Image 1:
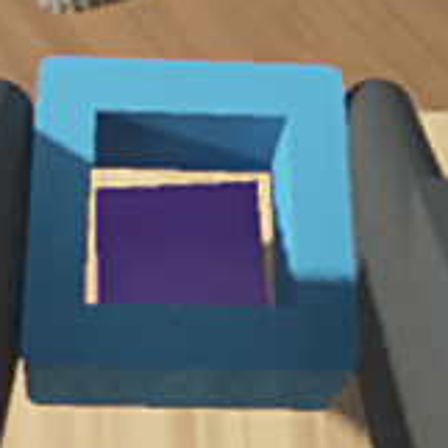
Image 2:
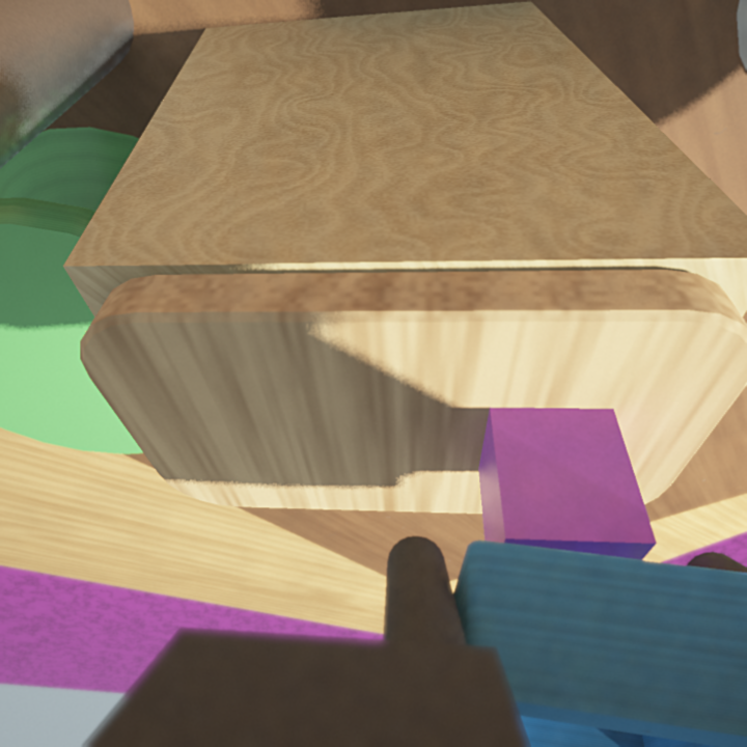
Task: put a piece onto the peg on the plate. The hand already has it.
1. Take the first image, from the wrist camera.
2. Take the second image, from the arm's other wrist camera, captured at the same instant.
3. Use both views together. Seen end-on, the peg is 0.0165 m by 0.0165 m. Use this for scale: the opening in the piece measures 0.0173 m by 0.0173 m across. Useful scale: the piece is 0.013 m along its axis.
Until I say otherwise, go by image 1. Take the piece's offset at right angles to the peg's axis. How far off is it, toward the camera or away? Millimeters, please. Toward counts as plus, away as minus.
+1.2 mm
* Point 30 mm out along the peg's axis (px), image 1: (178, 128)
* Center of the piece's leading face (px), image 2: (573, 604)
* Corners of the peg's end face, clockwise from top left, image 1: (94, 187), (258, 179), (271, 343), (96, 351)
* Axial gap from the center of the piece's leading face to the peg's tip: 4.6 mm
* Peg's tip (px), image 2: (564, 568)
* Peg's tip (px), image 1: (180, 262)
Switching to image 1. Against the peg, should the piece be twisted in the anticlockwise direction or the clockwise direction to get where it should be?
anticlockwise
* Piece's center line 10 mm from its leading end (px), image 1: (189, 219)
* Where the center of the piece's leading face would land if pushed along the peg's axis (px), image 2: (566, 565)
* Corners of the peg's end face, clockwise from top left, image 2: (505, 538), (657, 543), (613, 594), (489, 589)
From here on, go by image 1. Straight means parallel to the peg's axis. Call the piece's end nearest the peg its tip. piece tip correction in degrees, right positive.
4.2
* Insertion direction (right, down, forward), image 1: [0.00, 0.56, 0.83]
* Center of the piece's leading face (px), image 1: (180, 258)
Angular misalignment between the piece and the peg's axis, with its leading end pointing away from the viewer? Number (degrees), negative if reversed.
0.9
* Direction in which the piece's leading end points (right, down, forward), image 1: [-0.07, 0.54, 0.84]
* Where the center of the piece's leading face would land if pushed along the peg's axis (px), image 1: (181, 274)
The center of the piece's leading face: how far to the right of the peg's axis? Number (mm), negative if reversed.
0.1
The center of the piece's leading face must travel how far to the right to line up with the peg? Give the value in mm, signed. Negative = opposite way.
-0.1
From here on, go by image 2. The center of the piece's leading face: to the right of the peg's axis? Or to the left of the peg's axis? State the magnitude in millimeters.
0.3 mm right
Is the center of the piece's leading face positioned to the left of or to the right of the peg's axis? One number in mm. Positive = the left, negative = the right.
-0.3
